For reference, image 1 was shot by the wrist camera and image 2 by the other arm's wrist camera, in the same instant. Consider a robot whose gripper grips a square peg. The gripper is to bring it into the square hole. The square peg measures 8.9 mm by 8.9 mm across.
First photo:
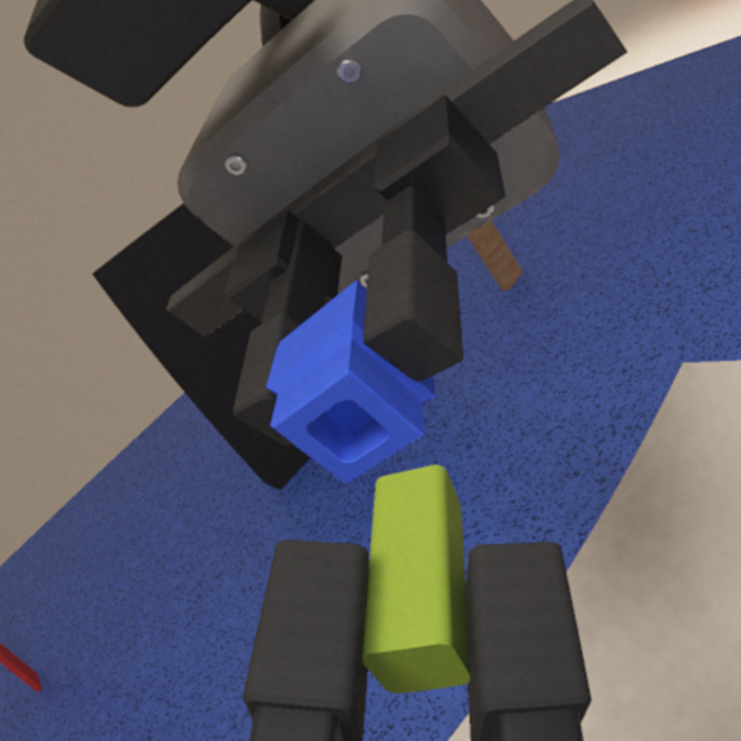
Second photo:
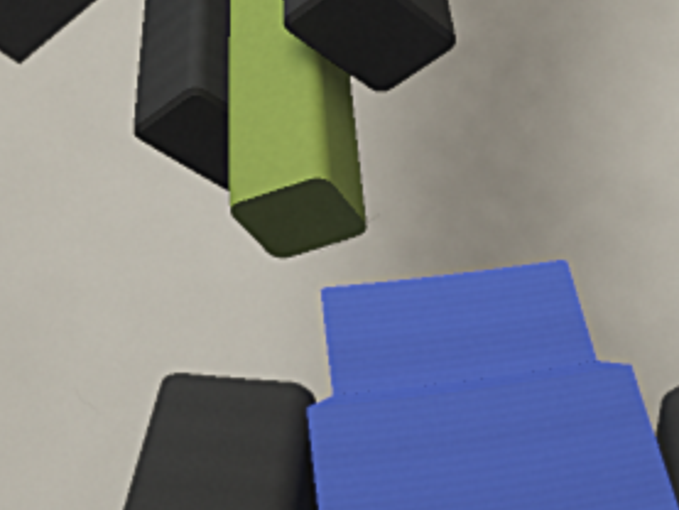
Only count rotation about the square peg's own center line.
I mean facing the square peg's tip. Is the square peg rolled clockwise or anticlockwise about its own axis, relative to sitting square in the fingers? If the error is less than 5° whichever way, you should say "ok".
clockwise
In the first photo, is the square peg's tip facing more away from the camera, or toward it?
away
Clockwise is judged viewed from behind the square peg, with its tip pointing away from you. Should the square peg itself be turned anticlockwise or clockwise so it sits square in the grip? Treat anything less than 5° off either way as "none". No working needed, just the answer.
clockwise
